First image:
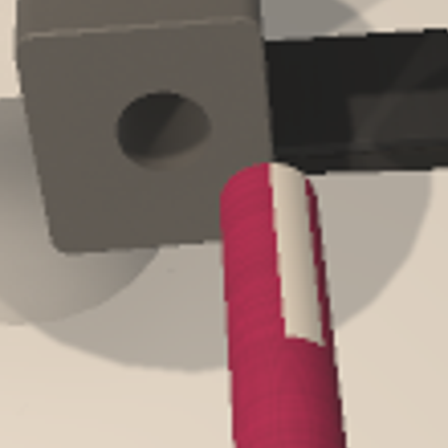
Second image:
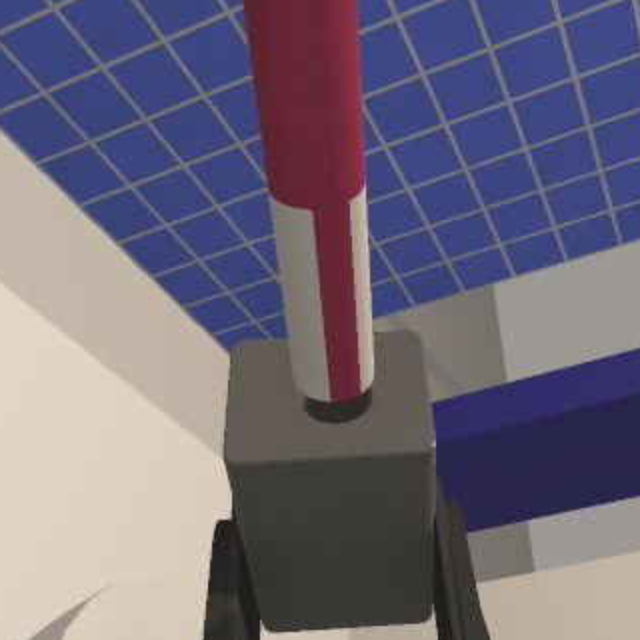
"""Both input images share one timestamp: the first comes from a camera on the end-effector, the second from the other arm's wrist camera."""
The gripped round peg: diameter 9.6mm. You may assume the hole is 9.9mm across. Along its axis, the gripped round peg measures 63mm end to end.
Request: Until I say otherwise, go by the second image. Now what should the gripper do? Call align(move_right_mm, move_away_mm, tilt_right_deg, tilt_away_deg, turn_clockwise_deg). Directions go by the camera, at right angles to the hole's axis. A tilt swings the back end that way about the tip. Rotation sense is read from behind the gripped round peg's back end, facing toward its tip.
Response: align(0.1, 10.1, 0, 0, 0)
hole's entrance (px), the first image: (164, 132)
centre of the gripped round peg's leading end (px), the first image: (268, 203)
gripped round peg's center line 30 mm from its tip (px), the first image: (287, 413)
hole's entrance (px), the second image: (336, 397)
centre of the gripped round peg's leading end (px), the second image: (333, 373)
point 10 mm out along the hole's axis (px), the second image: (331, 342)
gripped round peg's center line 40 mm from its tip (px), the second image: (302, 29)
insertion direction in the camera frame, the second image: [0.03, 0.67, 0.74]
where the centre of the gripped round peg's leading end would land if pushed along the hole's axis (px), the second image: (341, 451)
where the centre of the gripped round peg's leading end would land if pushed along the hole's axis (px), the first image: (261, 121)
